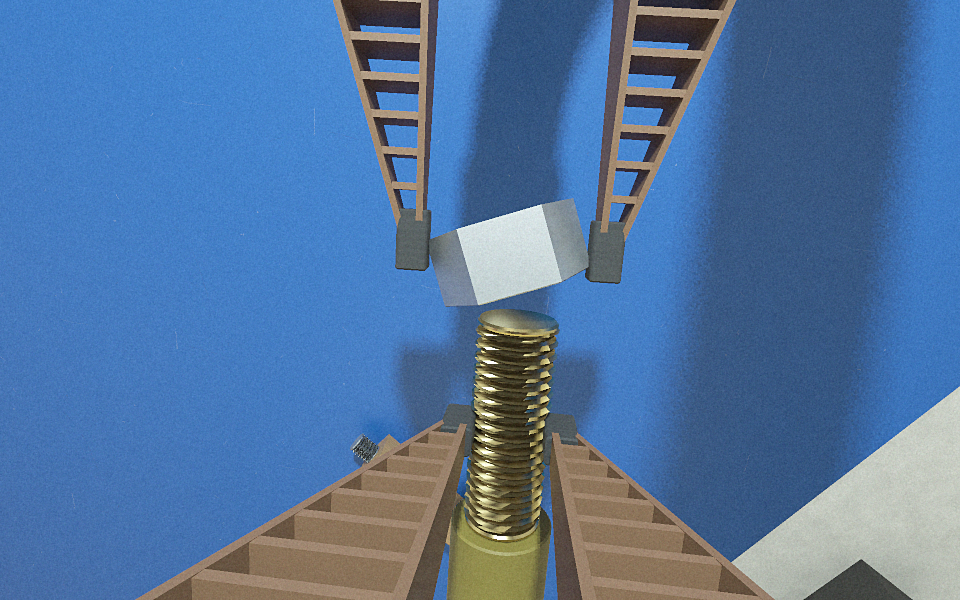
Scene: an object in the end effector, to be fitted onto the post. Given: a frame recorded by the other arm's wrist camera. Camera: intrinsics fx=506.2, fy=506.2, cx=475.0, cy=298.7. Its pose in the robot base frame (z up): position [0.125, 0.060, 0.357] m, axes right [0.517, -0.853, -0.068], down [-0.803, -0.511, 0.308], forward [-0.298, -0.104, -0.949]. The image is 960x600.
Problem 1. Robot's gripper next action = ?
Tilt the object's tail end 20° right and 5° to the near side, pivoting on its leading end. Move the object 1.1 mm right and 7.5 mm to the near side. Then slide it straight on.
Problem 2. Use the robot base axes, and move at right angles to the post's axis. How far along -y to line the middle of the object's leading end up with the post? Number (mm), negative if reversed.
0.4
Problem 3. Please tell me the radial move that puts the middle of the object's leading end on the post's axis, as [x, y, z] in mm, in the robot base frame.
[1.0, -0.4, 7.5]
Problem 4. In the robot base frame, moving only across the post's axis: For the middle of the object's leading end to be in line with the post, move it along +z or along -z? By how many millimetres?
7.5 mm +z
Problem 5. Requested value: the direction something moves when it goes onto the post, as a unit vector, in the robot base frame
[-0.88, -0.47, 0.09]
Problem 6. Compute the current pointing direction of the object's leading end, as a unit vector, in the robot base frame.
[-0.66, -0.73, 0.18]
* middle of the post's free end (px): (518, 318)
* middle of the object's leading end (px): (517, 287)
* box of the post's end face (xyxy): [480, 309, 557, 329]
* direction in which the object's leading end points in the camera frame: [0.27, 0.96, 0.10]
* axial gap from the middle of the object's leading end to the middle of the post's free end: 7.5 mm
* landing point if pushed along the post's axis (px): (515, 311)
